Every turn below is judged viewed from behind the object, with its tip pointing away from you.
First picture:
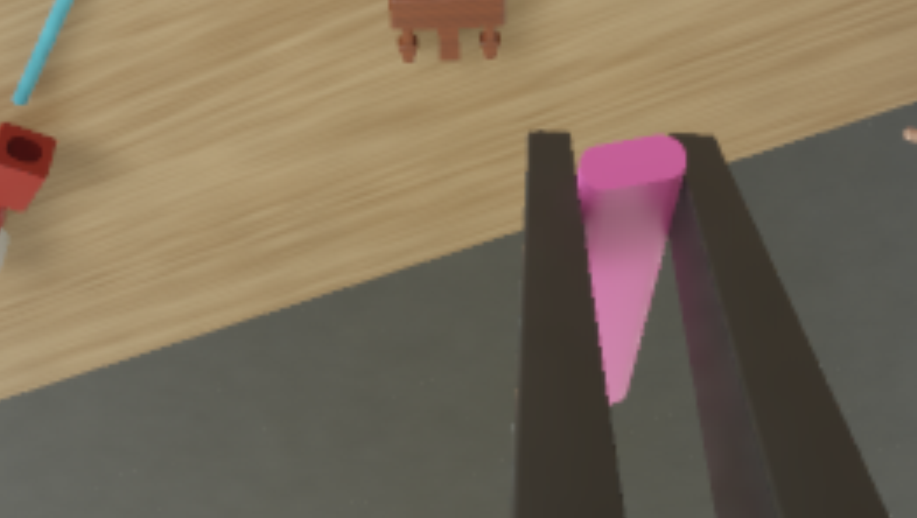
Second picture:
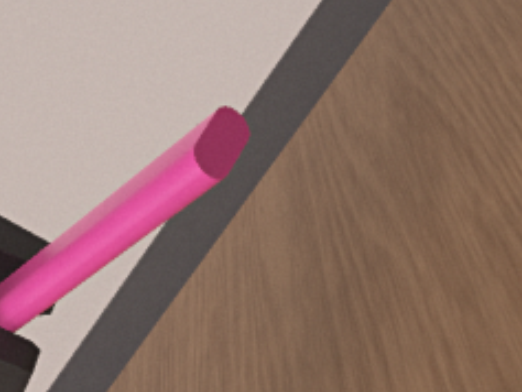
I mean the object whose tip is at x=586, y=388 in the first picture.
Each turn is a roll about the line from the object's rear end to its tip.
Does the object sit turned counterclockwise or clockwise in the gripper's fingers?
counterclockwise
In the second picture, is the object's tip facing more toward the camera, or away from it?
toward
